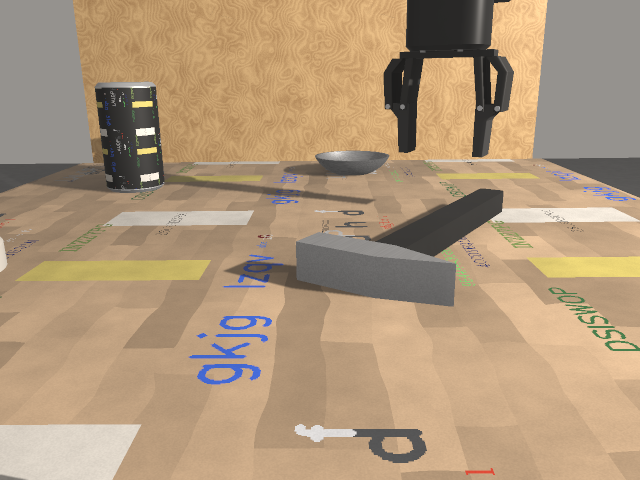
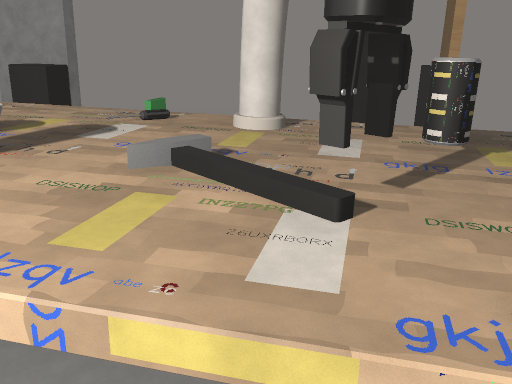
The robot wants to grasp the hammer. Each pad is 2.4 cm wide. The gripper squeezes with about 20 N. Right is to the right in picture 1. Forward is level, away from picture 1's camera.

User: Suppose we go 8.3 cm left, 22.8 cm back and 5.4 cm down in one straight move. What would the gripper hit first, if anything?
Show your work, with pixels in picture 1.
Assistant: Path of the gripper's tip: (442, 153) to (378, 299)
Height above the table: 5.5 cm to 0.0 cm
After 20.3 cm, a finger hits the hammer at (332, 234).
Answer: The hammer
